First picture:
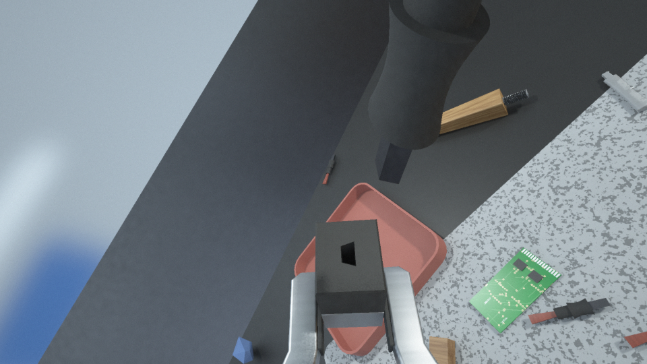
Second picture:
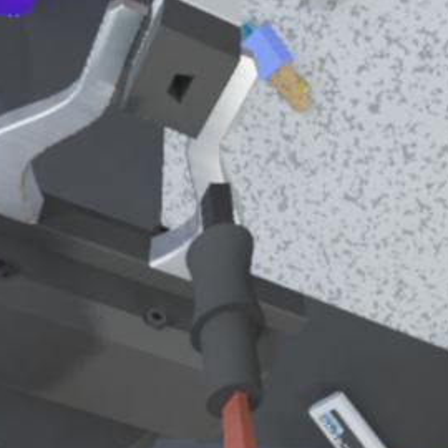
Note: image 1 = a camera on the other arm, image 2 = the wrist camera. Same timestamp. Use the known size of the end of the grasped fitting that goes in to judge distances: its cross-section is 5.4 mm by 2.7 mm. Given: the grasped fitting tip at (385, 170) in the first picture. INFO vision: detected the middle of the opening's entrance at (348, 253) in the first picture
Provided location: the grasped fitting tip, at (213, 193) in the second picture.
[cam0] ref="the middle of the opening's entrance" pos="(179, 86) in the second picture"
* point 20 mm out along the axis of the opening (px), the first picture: (343, 197)
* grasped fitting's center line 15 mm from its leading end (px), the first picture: (412, 88)
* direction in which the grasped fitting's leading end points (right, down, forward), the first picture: [-0.03, 0.58, 0.81]
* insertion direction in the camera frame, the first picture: [0.10, 0.63, 0.77]
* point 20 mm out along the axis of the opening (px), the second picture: (171, 156)
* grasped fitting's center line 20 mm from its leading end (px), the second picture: (225, 306)
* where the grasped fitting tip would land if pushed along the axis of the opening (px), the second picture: (217, 99)
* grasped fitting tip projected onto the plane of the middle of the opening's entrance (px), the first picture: (379, 249)

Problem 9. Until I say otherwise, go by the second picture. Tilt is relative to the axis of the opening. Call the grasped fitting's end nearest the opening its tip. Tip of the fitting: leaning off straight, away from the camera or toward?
Toward

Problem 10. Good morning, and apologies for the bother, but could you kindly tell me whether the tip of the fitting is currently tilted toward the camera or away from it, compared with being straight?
Toward

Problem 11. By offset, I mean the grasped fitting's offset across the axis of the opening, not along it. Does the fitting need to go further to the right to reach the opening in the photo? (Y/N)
N

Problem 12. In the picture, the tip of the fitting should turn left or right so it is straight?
right

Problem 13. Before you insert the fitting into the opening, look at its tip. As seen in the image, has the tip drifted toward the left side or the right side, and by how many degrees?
The left side, 6 degrees

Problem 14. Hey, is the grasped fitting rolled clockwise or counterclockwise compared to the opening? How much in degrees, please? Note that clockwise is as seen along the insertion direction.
3° counterclockwise

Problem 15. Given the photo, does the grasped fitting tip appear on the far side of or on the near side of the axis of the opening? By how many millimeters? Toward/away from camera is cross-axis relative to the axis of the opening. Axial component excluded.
2.0 mm to the far side

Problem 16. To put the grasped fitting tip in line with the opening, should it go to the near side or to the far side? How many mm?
2.0 mm to the near side

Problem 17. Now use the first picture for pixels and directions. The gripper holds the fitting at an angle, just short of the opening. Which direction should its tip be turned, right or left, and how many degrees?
Right, 8 degrees

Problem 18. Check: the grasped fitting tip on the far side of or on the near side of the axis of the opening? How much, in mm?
1.1 mm to the far side

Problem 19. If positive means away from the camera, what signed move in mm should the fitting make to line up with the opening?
-1.1 mm
